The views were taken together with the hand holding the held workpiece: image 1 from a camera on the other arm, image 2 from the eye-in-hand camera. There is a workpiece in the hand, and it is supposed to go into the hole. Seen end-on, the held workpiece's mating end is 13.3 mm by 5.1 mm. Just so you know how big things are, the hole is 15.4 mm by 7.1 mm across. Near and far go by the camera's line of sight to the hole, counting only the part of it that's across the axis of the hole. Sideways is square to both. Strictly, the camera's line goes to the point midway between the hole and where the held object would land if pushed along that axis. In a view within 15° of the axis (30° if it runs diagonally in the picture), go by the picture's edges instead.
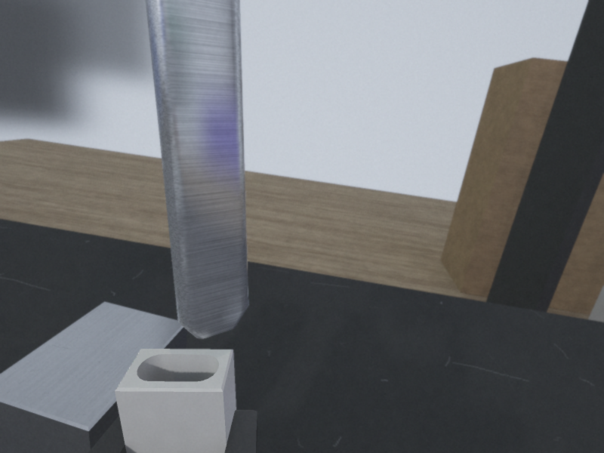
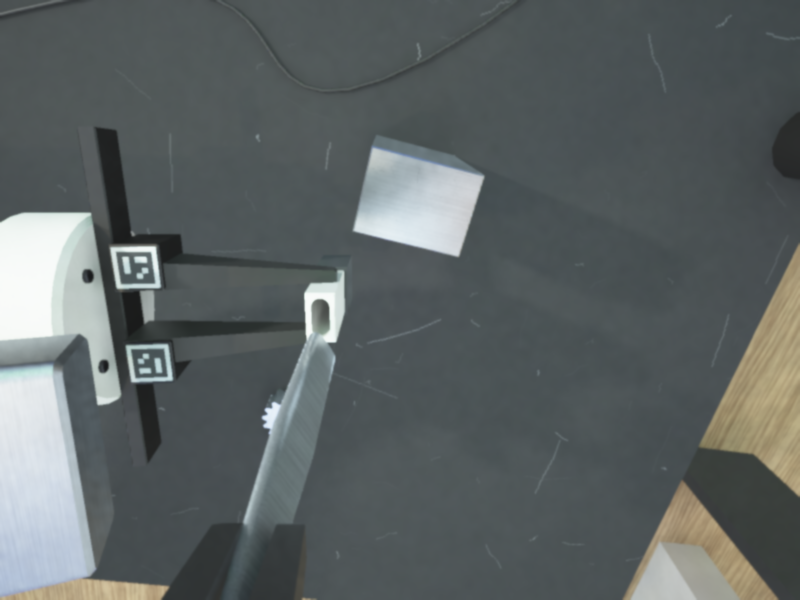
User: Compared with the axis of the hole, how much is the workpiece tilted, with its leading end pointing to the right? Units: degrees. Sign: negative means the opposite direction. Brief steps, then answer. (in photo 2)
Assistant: Leading end at (323, 343)
50 mm back along its center line: (299, 420)
If it were straight, that would be at (296, 420)
The difference has a component of 2.9 px to the right
At about 3.95 px/mm, that's 2.9 / 3.95 = 0.7 mm
Its rear end leans asin(0.7 / 50) = 1° that way, so its leading end points to the left
Answer: -1

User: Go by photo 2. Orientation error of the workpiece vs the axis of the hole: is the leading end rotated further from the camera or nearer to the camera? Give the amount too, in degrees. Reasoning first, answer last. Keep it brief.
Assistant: If it were straight, the workpiece would be seen about 24° from end-on
It's seen about 24° from end-on
Its rear end leans 24 - 24 = 0°
Answer: 0°

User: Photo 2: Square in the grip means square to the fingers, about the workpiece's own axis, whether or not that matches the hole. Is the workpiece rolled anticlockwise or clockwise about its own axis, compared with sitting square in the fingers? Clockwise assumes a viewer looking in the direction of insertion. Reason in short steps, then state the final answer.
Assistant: Across its leading end, its midline runs from (317, 335) to (328, 352)
Square in the fingers, that would run from (322, 333) to (323, 354)
So it's rolled about 31° anticlockwise
Answer: anticlockwise

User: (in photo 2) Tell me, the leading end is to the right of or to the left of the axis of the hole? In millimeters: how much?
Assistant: 4.2 mm right

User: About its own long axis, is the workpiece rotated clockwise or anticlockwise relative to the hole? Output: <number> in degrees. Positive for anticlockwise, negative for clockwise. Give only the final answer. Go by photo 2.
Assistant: 31

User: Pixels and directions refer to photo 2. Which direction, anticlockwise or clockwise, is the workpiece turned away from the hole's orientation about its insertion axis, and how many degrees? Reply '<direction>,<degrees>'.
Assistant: anticlockwise,31

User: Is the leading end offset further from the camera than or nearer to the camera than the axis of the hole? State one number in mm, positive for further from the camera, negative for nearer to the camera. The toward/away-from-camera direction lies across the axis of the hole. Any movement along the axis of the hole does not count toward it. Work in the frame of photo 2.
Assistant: 6.1

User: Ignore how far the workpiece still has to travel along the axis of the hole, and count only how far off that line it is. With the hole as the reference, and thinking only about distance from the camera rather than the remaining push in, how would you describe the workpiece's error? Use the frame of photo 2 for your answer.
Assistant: Further from the camera than the target
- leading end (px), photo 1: (215, 329)
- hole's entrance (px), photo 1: (178, 367)
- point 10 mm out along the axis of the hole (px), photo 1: (173, 323)
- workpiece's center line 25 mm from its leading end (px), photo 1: (207, 203)
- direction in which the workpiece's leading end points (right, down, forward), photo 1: [-0.02, 0.95, 0.31]
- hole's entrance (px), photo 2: (320, 318)
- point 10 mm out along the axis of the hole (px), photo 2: (316, 327)
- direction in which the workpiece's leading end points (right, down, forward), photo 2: [-0.04, -0.27, 0.96]
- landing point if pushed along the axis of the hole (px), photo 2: (325, 336)
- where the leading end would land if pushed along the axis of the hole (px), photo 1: (218, 361)
